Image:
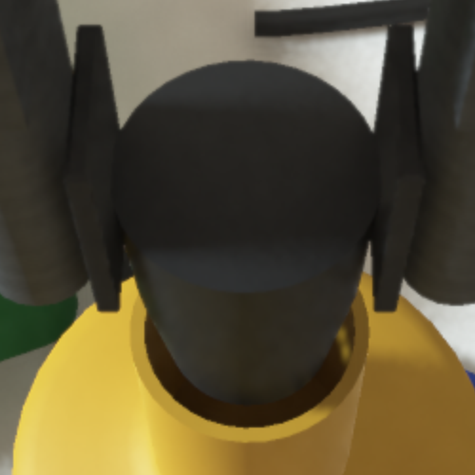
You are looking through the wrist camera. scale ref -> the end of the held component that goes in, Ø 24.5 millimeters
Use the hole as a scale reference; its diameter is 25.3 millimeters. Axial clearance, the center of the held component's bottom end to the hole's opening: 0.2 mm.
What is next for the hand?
It's lined up and straight, so guide it straight in.
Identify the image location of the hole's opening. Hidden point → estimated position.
(249, 328)
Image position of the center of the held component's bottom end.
(249, 328)
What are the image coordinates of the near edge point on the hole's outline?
(251, 427)
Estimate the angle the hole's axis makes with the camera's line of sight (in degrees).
25
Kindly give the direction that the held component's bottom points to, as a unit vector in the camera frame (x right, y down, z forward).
[0.00, 0.49, 0.87]
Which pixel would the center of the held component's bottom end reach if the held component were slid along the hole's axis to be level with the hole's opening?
(249, 329)
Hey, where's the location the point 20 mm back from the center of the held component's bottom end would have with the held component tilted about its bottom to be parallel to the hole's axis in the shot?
(248, 249)
